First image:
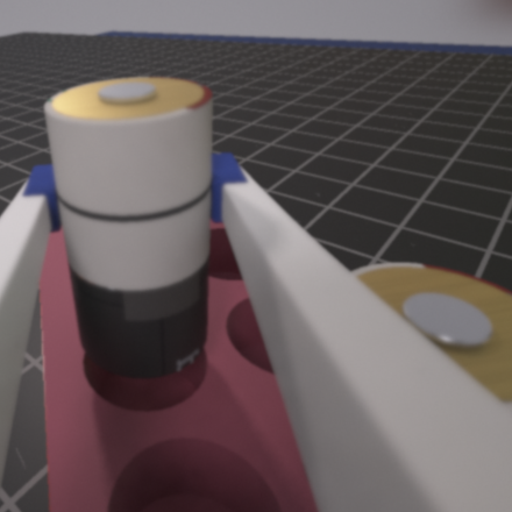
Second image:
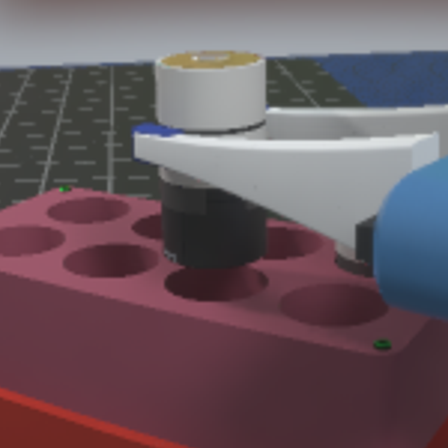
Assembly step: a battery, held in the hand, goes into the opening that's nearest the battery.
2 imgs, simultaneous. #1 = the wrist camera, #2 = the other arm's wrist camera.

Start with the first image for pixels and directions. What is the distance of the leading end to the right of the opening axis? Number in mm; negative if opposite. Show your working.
Leading end at [142, 328], opening at [144, 357]
Gap along the axis ≈ 10.3 mm
Pushed straight in, it lands at [144, 357]
Its miss has a component of 0.0 px to the right
Scale that way ≈ 3.72 px/mm
Offset = 0.0 / 3.72 = 0.0 mm
Final answer: 0.0

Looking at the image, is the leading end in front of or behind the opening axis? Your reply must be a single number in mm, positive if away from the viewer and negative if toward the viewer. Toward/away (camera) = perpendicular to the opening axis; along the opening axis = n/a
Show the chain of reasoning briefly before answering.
The first image: leading end at [142, 328], opening at [144, 357]
The second image: leading end at [215, 251], opening at [216, 281]
Let g be the gap along the axis, d the offset away from the first image's camera, and s the offset to the right in the first image
s ≈ 0.0 mm
In the first image it looks 7.1 mm out along the axis: 0.69 g + 0.73 d = 7.1
In the second image it looks 0.0 mm across the axis (right is positive): -0.75 d + 0.67 s = 0.0
Solving: g = 10.3 mm, d = 0.0 mm
Final answer: 0.0
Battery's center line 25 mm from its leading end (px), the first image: [137, 247]
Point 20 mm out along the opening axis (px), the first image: [140, 299]
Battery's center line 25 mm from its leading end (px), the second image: [213, 174]
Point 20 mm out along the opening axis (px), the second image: [214, 222]
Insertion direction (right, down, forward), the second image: [0.03, 0.98, 0.19]
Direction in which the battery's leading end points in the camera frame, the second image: [0.03, 0.98, 0.20]
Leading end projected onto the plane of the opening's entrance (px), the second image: [216, 281]
